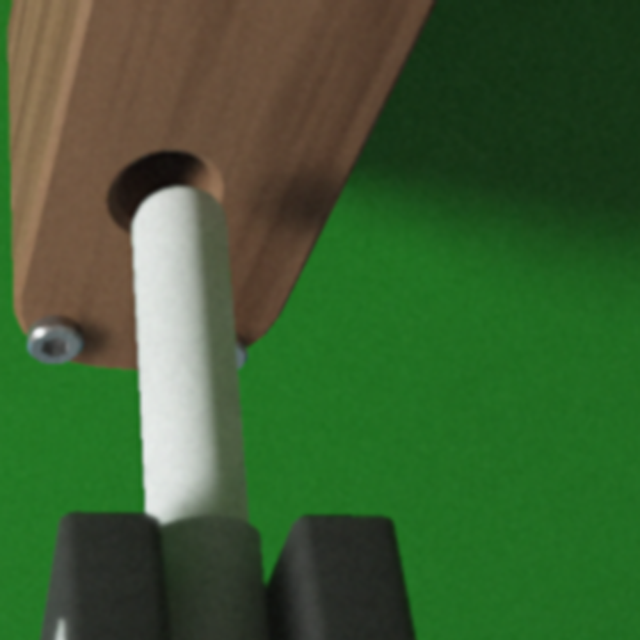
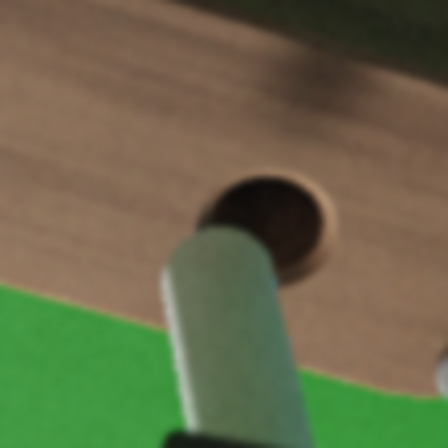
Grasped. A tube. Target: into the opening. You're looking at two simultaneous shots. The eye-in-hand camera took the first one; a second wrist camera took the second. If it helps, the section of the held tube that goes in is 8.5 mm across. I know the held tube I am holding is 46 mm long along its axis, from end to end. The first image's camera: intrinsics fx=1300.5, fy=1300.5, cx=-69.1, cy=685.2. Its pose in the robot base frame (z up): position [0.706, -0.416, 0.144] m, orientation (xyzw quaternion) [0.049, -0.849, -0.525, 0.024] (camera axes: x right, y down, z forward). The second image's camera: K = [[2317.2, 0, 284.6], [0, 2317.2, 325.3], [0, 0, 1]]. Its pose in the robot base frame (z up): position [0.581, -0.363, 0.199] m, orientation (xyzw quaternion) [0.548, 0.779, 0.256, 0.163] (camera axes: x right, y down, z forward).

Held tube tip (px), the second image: (215, 268)
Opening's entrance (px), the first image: (164, 196)
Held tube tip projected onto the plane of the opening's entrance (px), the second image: (215, 219)
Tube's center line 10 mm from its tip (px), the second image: (232, 347)

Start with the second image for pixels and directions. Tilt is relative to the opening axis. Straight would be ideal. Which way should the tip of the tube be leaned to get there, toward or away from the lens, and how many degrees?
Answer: Away from the lens, 2°

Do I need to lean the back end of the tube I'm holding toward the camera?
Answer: Yes.

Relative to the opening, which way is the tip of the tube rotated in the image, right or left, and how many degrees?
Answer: Left, 7 degrees

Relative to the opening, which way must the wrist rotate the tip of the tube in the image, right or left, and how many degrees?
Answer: Right, 7 degrees
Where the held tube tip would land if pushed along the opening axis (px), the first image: (173, 161)
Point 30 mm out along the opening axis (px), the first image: (188, 443)
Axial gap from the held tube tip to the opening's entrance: 7 mm
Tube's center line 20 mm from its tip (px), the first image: (190, 402)
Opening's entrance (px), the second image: (267, 230)
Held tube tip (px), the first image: (178, 215)

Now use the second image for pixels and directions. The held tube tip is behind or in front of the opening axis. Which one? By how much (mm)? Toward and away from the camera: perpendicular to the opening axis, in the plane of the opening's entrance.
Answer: In front, 1 mm

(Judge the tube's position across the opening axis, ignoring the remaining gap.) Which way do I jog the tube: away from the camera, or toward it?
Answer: away

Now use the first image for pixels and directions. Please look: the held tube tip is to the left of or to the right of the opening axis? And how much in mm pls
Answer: Right, 1 mm

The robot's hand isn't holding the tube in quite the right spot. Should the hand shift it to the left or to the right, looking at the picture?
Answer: It should shift it to the left.
